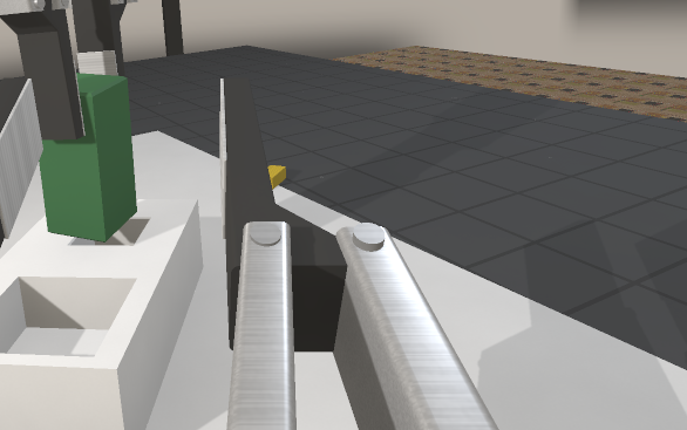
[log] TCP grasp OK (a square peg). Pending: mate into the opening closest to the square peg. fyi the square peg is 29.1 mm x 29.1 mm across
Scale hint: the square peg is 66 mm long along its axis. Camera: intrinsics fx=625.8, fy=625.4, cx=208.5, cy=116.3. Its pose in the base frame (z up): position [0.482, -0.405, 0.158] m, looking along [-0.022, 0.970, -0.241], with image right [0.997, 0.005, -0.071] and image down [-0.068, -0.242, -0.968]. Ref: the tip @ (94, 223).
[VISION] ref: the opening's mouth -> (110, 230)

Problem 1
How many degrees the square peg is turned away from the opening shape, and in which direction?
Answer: 12° clockwise

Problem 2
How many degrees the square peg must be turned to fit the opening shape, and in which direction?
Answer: 12° counterclockwise

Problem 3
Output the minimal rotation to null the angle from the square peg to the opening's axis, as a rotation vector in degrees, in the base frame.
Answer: [-4, -2, 0]

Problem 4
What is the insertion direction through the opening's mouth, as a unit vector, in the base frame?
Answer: [0.00, 0.00, -1.00]

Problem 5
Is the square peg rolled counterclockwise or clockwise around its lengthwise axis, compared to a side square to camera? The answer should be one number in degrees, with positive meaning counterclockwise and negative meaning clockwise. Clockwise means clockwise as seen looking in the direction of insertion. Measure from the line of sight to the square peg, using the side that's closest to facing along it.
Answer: -33

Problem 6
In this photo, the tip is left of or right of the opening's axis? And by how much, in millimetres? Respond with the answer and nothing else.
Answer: left, 7 mm

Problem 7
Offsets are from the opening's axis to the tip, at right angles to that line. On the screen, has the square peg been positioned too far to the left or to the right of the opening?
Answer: It has been positioned too far to the left.

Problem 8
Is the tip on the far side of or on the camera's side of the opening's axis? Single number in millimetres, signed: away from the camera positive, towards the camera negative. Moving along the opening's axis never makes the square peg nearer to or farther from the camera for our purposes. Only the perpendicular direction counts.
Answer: -7

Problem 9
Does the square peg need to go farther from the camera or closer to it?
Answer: Farther from the camera, by 7 mm.

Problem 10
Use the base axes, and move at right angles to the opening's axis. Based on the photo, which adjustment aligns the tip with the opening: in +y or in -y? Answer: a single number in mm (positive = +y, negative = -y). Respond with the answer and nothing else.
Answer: 8

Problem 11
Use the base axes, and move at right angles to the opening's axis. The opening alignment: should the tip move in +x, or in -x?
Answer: +x

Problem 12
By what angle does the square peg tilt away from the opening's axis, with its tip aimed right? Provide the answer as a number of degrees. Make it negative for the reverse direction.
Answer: -1

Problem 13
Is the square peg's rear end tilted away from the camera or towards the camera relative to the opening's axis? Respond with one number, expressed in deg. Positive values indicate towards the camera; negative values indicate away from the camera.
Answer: 5

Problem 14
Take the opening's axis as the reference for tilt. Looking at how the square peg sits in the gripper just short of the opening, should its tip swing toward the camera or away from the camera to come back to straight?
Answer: Its tip should swing 5° toward the camera.

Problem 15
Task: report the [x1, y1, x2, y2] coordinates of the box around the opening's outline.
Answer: [69, 217, 149, 245]

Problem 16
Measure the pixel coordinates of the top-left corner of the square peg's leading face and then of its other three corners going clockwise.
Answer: (52, 233), (84, 206), (133, 214), (105, 242)

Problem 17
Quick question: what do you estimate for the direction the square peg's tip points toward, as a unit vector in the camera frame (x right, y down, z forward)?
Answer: [0.03, 0.95, 0.32]

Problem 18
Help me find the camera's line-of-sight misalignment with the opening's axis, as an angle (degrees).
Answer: 67 degrees

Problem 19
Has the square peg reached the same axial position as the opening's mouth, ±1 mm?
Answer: no

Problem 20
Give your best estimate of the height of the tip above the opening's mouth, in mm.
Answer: 7 mm

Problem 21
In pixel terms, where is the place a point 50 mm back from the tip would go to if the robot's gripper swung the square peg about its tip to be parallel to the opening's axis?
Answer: (80, 116)
